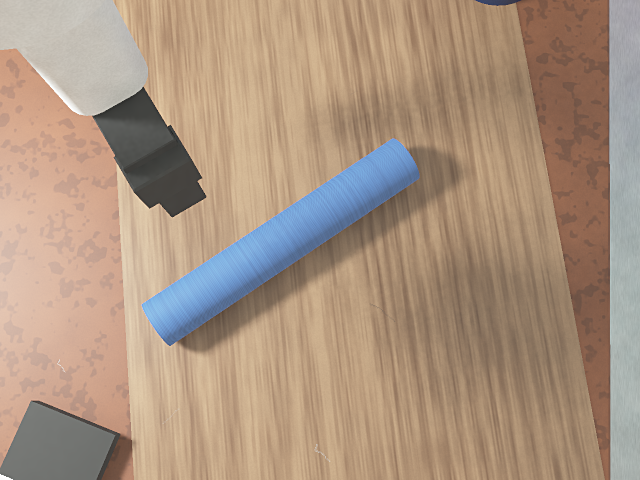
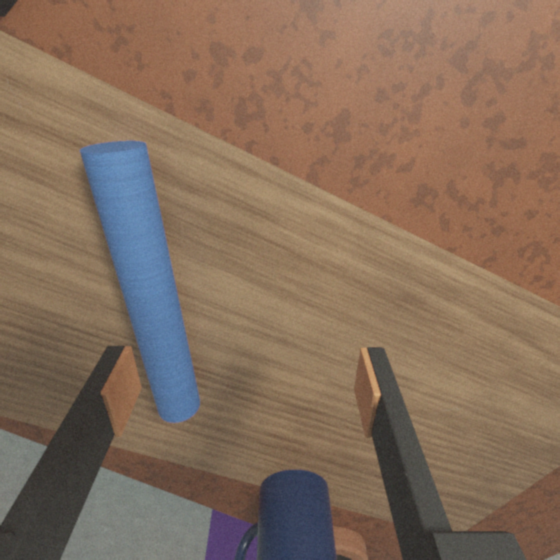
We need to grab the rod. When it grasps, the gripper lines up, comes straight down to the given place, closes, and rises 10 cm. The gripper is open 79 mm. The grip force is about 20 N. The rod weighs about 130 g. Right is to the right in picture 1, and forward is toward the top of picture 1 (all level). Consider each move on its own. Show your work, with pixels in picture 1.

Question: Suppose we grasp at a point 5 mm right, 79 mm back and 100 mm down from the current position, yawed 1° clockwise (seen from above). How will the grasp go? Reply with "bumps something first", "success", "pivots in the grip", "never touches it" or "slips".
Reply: Open fingertips: (154, 253) and (214, 361)
Their height above the table: 11 mm
Way in: clear.
The fingers overlap it by 21 mm from their tips.
Width at the pads: 31 mm
Once gripped, the pads press on it head-on.
Weight: about 130 g
Center of mass: (283, 240), 75 mm horizontally from the middle of where it's gripped
The pads can hold that.
Answer: success

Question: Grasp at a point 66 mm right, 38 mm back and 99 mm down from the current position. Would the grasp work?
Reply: Open fingertips: (249, 190) and (313, 293)
Their height above the table: 12 mm
Way in: clear.
The fingers overlap it by 19 mm from their tips.
Width at the pads: 31 mm
Once gripped, the pads press on it head-on.
Weight: about 130 g
Center of mass: (283, 240), 1 mm horizontally from the middle of where it's gripped
The pads can hold that.
Answer: Yes
